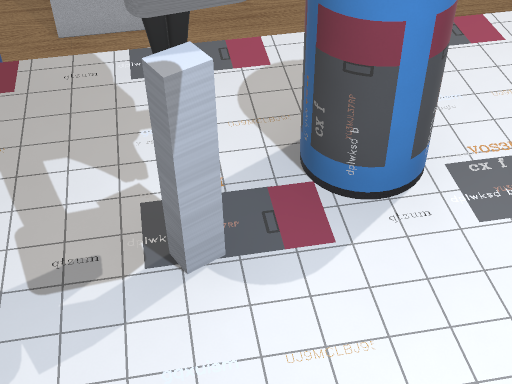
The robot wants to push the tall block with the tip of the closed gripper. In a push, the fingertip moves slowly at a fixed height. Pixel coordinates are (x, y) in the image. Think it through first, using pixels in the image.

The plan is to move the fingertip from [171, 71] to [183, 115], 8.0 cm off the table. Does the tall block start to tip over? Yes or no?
Center of mass: [188, 168]
The push is 8.0 cm up, and the edge of the base is 0.9 cm past the center of mass.
Tipping takes table friction over about 0.1, and most tables have more.
Answer: Yes
